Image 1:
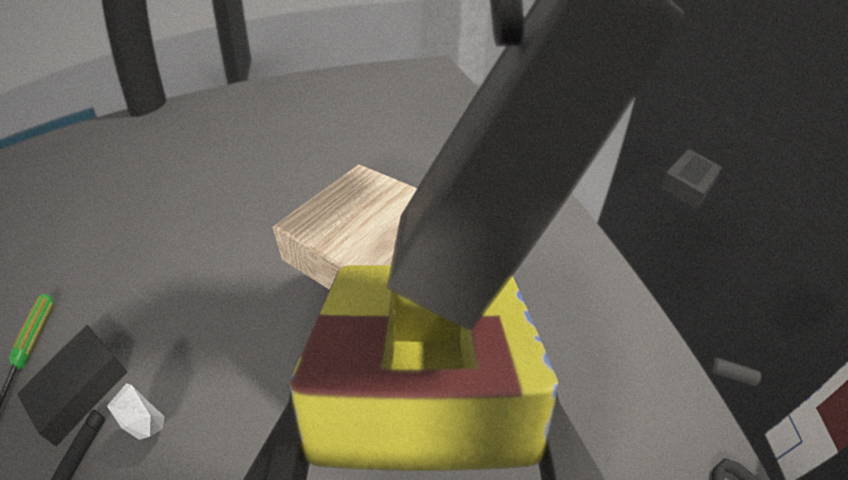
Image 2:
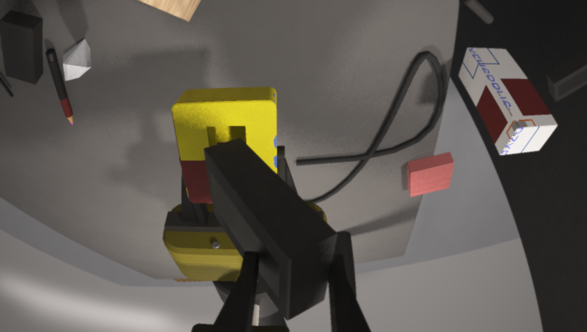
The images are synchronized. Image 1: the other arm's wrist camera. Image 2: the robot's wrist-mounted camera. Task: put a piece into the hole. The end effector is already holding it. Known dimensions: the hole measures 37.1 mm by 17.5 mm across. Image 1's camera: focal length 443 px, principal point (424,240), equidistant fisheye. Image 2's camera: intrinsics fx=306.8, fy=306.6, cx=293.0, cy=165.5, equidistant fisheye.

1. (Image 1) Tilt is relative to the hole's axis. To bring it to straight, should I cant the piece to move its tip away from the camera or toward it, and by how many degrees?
Tip toward the camera, 2°
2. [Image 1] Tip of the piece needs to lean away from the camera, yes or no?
No
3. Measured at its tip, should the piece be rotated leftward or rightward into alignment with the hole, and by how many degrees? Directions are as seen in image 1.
Rightward, 31°
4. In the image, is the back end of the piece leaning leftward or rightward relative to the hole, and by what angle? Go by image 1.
Rightward, 31°
